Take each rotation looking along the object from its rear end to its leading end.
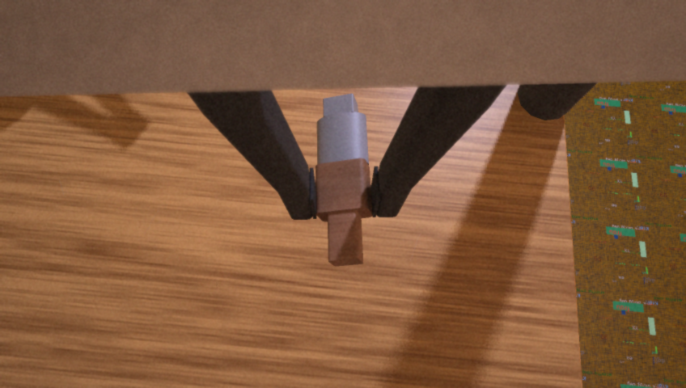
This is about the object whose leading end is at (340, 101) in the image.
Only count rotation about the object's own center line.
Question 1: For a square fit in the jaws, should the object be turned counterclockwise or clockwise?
clockwise

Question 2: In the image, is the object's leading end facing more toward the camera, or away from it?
away
